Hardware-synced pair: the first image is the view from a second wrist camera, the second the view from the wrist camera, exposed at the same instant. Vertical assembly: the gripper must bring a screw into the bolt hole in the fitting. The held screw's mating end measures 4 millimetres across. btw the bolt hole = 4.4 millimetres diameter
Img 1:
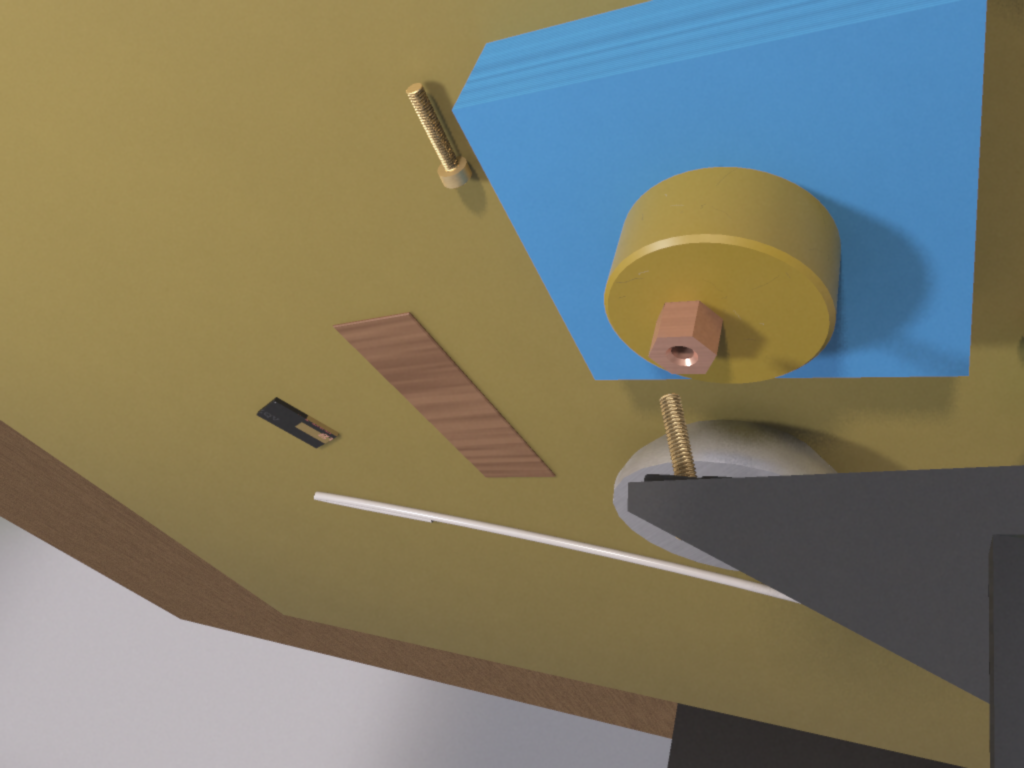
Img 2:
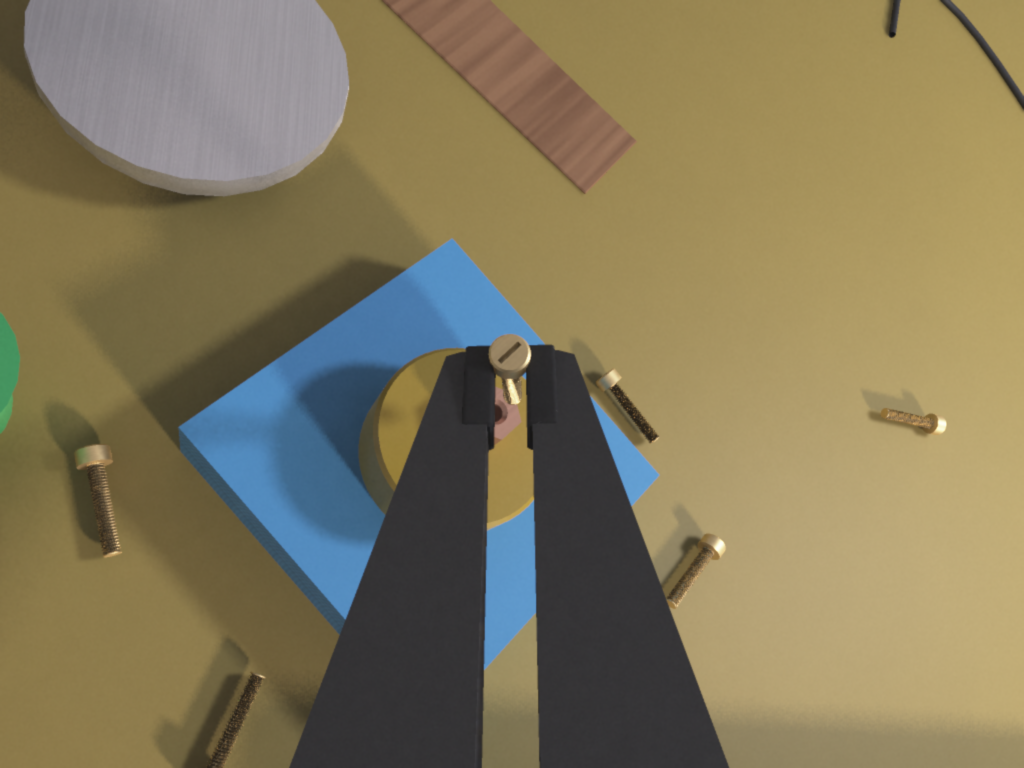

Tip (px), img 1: (669, 397)
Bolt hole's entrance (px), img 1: (681, 356)
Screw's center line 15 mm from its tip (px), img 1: (685, 475)
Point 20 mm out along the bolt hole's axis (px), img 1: (663, 445)
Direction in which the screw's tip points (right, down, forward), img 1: [-0.09, -0.89, 0.44]
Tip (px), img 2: (512, 396)
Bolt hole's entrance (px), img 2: (494, 411)
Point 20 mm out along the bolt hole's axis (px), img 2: (528, 382)
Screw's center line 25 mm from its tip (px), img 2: (509, 354)
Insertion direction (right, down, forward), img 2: [-0.36, 0.32, 0.88]
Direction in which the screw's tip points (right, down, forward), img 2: [0.03, 0.33, 0.94]
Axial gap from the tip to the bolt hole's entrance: 10 mm
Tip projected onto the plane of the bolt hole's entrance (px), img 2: (496, 409)
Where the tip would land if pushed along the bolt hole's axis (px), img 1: (678, 356)
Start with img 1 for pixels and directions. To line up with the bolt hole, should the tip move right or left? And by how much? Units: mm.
Right, 1 mm
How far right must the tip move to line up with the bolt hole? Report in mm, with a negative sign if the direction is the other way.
+1
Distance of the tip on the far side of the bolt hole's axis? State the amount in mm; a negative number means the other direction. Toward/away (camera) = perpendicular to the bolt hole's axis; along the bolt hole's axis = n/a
0
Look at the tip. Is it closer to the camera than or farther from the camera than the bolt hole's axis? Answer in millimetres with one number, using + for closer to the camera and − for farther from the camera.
0
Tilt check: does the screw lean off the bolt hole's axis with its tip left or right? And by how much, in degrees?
Left, 20.8°
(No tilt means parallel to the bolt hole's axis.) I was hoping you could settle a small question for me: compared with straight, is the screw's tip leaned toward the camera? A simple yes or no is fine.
Yes
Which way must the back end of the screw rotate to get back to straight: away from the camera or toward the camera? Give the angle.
Toward the camera, 8.4°
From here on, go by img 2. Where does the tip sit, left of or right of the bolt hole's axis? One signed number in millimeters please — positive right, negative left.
0
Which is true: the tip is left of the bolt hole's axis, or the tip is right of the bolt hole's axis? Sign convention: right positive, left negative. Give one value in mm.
0
